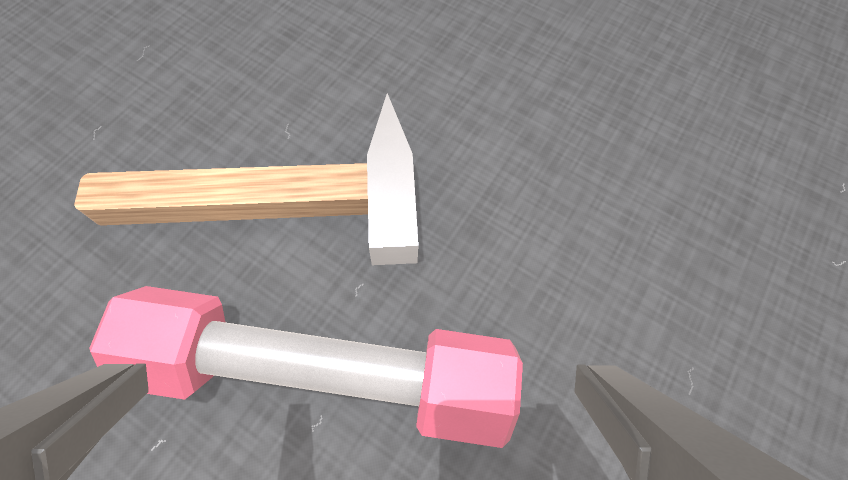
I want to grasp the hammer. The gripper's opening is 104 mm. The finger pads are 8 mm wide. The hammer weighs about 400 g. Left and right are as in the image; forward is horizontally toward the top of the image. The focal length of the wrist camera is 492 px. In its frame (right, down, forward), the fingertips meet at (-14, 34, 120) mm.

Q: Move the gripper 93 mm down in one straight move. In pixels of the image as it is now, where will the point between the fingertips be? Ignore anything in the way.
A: (381, 409)

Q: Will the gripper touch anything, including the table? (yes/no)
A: yes

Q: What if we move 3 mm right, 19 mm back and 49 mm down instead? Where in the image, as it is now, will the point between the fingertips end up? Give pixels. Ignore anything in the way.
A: (381, 461)

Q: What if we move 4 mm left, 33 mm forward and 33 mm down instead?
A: (365, 289)
